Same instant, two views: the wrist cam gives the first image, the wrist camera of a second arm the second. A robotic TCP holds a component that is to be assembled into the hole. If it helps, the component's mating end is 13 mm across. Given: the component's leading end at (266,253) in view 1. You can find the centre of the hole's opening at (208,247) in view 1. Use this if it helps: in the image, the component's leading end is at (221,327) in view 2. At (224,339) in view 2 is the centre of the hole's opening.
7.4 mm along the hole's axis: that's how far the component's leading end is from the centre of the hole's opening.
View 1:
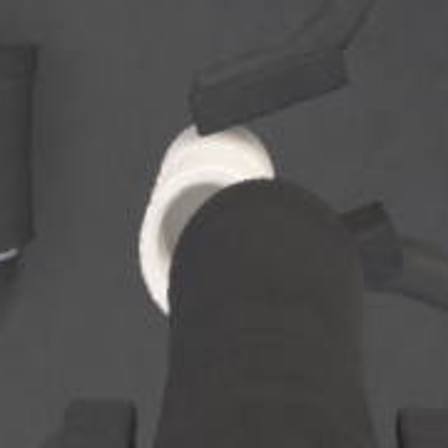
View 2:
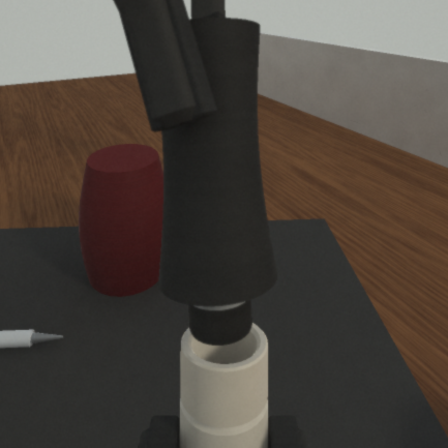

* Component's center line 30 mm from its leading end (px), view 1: (265,387)
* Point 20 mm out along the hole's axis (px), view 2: (225,248)
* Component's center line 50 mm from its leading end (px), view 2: (207,84)
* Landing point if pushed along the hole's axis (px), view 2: (220,364)
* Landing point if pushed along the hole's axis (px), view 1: (265,233)
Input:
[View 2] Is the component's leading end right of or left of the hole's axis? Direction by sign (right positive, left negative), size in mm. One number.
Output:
-1
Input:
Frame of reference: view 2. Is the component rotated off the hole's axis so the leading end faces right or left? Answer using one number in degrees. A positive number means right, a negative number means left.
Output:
+4
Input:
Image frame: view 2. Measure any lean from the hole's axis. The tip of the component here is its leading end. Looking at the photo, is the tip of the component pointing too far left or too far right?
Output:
It's pointing too far right.
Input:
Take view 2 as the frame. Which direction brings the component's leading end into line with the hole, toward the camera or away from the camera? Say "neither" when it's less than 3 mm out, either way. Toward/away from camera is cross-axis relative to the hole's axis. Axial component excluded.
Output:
Away
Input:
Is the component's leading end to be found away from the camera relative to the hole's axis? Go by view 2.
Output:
No
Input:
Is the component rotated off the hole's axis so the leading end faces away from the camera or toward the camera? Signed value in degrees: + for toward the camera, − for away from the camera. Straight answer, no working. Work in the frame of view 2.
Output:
+2
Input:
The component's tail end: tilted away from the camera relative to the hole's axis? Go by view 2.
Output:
Yes
